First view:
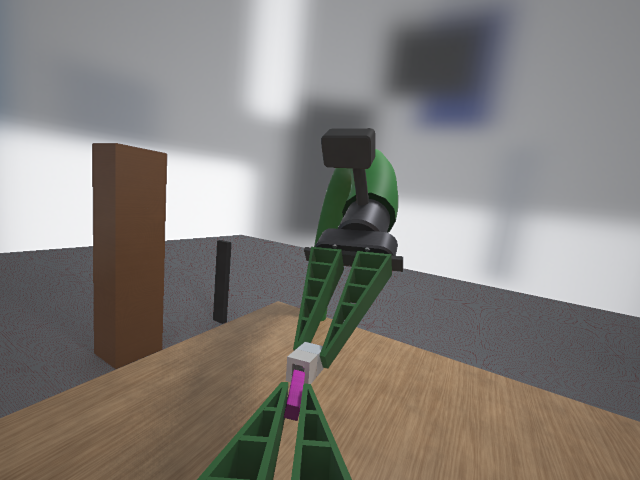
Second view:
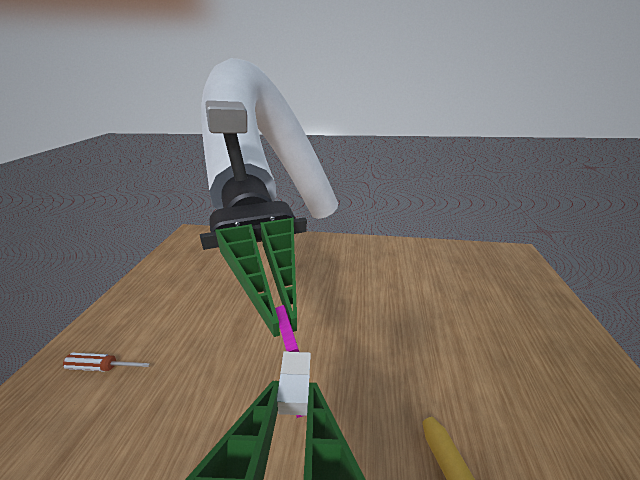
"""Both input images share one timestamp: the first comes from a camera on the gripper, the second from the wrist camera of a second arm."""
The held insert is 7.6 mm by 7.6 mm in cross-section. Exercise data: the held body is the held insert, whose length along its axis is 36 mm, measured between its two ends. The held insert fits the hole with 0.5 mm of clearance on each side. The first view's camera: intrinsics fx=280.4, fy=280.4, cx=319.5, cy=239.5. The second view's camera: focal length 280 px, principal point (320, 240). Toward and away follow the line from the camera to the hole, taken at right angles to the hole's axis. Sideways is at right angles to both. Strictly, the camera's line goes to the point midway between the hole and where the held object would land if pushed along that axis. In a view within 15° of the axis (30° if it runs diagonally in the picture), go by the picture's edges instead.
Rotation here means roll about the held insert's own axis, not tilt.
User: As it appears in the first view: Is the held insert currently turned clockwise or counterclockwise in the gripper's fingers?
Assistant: Clockwise

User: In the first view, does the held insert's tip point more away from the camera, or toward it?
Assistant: Away
